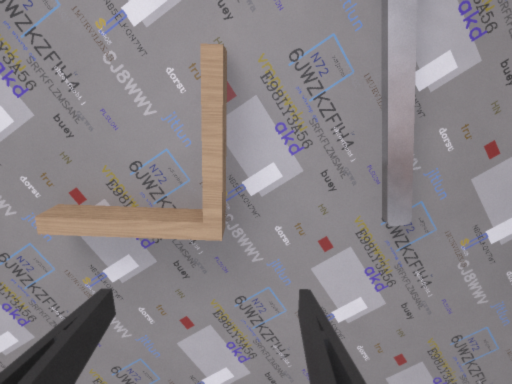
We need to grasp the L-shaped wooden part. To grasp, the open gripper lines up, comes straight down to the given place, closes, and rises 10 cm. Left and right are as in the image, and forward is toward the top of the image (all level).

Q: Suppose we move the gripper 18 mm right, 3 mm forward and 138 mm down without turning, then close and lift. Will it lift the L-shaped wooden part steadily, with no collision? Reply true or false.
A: false

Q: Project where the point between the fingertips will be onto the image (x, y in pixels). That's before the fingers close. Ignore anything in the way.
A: (255, 190)

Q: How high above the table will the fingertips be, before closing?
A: 13 mm

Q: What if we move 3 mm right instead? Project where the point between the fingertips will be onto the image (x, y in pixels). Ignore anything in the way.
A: (215, 301)

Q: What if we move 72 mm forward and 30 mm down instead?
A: (209, 101)

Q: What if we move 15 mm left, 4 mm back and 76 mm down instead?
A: (201, 229)

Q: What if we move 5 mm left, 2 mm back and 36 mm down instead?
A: (208, 259)

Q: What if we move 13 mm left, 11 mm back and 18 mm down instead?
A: (184, 297)
